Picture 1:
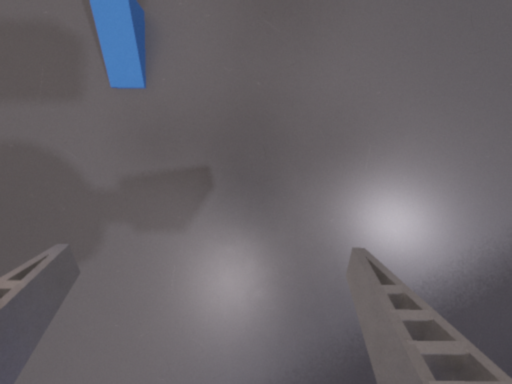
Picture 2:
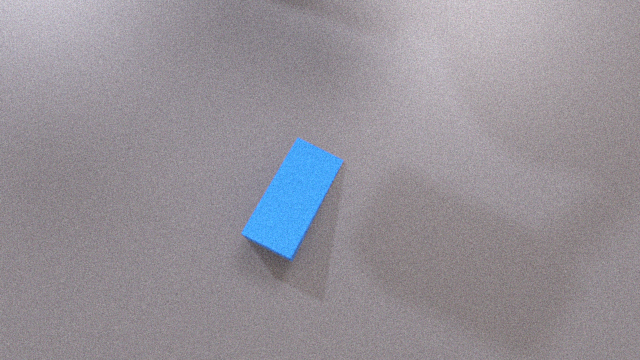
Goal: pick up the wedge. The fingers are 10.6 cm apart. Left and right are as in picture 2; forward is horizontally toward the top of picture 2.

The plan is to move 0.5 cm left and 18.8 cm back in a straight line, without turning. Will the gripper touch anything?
No
